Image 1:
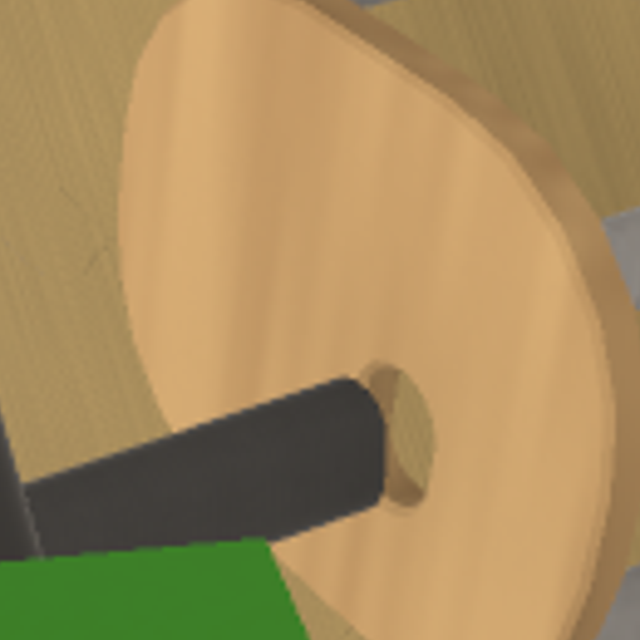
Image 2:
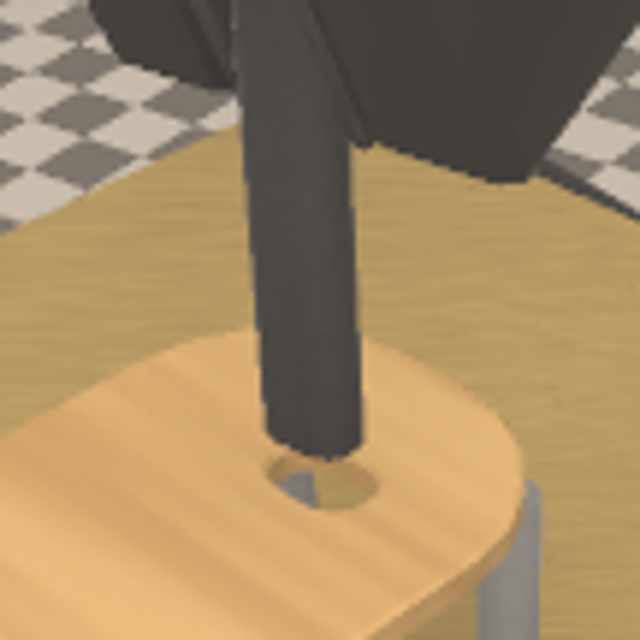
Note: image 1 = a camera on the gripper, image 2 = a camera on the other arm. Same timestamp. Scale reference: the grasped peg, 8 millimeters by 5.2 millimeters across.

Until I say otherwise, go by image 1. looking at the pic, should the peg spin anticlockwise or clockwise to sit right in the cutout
clockwise

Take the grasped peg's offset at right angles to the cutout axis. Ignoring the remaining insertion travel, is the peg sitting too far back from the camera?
No.

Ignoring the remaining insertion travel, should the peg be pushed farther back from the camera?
Yes.
